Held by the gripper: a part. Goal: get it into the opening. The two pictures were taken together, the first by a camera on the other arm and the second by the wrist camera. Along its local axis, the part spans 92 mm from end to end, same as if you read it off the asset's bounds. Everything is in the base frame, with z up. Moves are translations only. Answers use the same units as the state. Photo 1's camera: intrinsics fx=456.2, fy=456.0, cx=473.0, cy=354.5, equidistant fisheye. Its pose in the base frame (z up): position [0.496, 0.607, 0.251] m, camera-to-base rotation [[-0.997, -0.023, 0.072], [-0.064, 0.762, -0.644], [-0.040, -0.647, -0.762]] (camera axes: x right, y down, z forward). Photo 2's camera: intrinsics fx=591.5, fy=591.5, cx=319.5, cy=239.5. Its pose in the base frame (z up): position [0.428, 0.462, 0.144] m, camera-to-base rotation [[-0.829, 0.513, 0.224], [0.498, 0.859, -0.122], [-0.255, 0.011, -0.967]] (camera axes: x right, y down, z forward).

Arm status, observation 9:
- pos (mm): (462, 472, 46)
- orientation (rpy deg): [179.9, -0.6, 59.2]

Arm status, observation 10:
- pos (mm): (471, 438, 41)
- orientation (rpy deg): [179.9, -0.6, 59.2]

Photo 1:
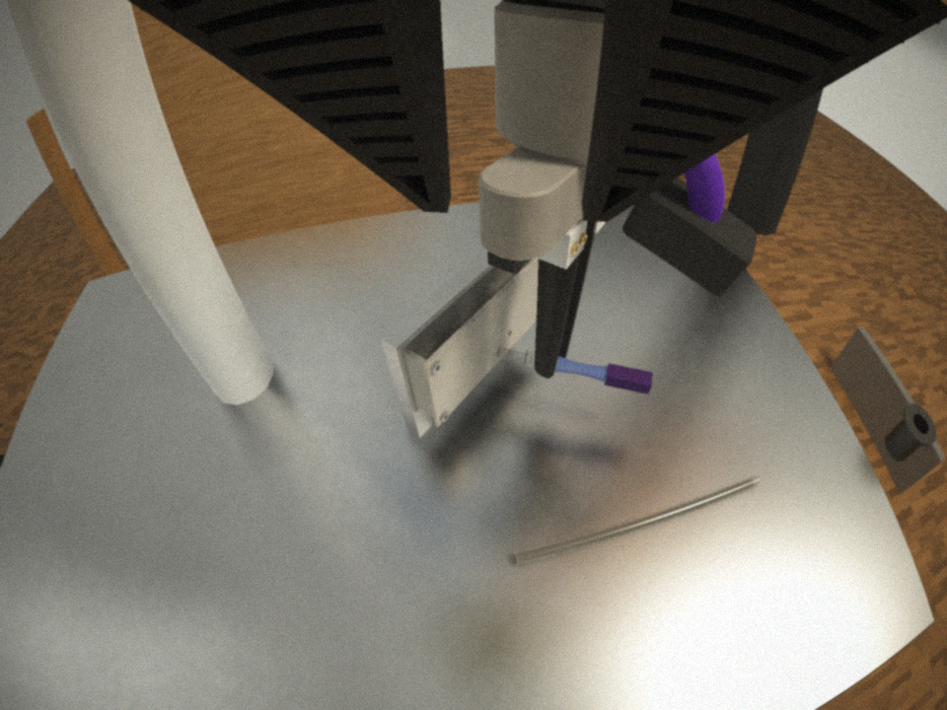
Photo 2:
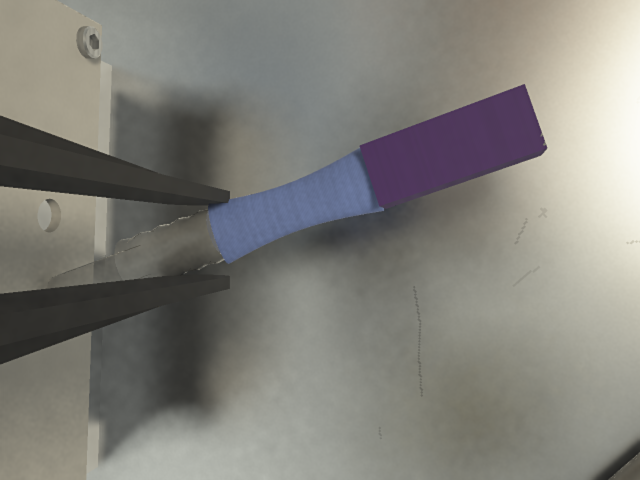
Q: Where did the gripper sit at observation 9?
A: (462, 472, 46)
